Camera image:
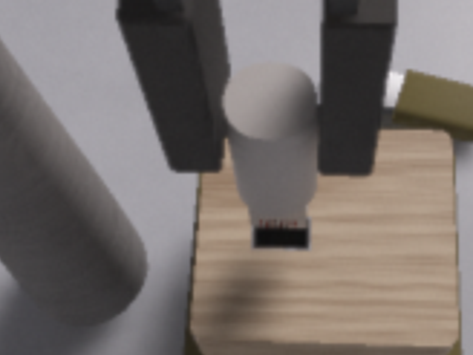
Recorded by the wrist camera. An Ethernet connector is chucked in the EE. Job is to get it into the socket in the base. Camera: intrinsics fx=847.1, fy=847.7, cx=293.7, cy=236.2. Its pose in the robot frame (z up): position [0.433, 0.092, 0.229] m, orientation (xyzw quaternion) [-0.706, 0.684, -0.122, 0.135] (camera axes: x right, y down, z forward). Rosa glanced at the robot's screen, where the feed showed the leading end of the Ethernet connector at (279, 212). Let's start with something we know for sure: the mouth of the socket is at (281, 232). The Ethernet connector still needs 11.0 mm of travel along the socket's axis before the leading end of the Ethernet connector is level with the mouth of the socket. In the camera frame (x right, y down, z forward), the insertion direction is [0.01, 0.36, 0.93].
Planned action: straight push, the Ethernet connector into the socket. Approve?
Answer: Yes. It's lined up and straight, so slide it straight in.

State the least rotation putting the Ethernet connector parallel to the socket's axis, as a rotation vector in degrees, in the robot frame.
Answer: [0, 0, 0]

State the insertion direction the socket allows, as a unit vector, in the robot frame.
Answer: [0.00, 0.00, -1.00]

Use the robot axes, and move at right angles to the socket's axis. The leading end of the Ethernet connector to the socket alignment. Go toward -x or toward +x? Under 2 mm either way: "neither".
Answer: neither
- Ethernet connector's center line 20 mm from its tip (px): (276, 170)
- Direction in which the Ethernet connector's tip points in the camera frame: [0.02, 0.36, 0.93]
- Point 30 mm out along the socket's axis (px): (276, 173)
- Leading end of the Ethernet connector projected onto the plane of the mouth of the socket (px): (281, 232)
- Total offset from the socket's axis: 0 mm
